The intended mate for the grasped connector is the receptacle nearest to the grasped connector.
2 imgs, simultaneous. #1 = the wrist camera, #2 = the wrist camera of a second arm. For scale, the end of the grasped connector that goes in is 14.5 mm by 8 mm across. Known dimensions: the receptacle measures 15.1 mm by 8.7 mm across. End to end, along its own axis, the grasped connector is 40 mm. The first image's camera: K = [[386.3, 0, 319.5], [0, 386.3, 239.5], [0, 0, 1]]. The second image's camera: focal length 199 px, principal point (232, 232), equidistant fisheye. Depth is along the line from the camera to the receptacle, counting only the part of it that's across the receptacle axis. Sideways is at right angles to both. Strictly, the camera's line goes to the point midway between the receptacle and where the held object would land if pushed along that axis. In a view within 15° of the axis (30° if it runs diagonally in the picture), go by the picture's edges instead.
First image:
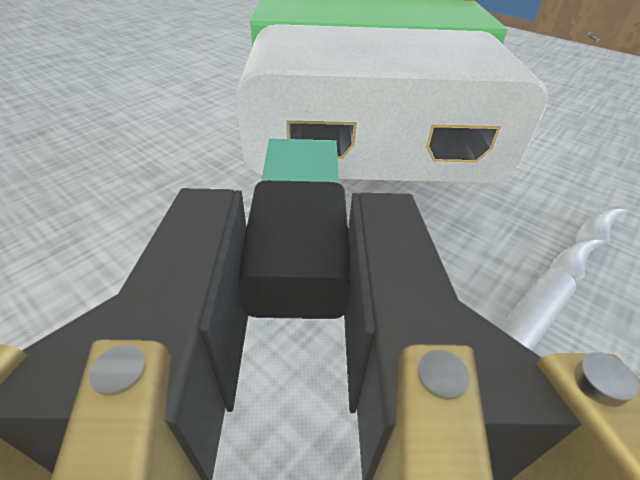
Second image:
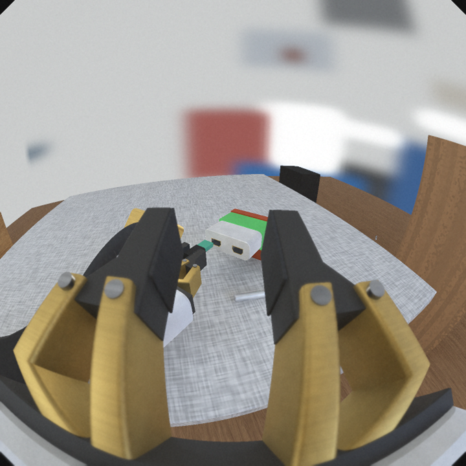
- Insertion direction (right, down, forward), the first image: [0.00, -0.69, 0.72]
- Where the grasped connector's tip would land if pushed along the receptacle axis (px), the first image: (303, 133)
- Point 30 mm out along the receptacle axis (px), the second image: (201, 252)
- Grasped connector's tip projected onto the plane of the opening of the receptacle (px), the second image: (213, 240)
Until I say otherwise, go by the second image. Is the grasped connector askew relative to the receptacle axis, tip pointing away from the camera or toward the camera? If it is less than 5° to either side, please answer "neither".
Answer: neither
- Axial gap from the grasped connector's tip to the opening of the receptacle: 9.6 mm
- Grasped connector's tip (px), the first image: (302, 155)
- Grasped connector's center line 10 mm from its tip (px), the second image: (204, 247)
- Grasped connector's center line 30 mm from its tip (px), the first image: (297, 251)
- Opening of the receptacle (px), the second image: (216, 242)
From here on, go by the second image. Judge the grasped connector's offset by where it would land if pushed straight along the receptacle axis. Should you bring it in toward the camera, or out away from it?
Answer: In toward the camera
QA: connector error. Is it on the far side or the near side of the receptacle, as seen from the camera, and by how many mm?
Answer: Far side, 1.8 mm
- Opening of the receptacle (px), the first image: (321, 140)
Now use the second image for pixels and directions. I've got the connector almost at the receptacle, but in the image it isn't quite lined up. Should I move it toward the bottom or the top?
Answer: bottom
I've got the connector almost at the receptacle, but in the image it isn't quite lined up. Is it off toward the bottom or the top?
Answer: top
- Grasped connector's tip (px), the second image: (209, 243)
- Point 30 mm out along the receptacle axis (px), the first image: (321, 221)
